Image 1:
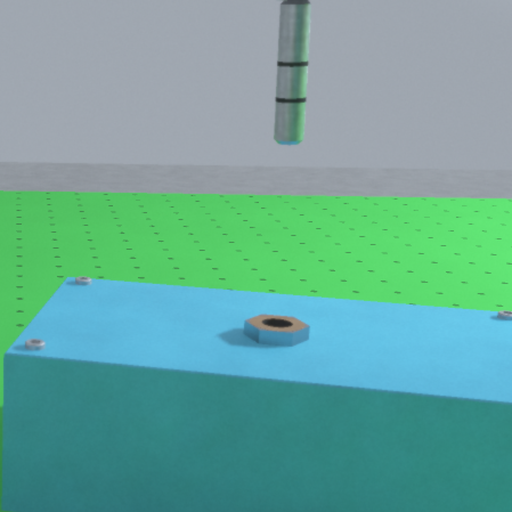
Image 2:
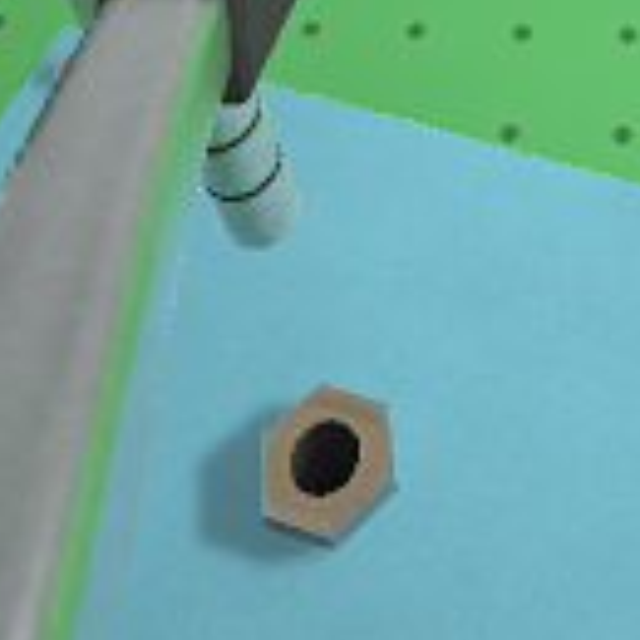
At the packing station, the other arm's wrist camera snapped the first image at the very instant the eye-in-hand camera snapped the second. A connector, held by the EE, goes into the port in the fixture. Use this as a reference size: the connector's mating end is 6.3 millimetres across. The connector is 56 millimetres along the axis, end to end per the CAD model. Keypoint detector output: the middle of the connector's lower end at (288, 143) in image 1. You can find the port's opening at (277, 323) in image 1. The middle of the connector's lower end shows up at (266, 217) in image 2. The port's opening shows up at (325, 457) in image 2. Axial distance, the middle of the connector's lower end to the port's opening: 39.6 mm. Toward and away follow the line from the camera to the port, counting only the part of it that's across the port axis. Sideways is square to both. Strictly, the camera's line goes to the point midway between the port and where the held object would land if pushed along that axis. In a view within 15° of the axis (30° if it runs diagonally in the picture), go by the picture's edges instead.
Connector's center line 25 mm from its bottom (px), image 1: (294, 24)
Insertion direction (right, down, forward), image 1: [-0.02, 0.95, 0.30]
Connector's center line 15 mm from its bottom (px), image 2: (225, 125)
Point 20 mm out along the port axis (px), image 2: (292, 370)
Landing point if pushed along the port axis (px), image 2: (333, 410)
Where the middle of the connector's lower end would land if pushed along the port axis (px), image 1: (272, 317)

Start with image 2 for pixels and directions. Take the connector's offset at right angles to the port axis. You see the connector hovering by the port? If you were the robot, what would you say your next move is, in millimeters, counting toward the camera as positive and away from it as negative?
+3.7 mm

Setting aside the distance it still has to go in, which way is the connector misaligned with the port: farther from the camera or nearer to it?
Farther

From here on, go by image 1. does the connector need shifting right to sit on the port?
yes
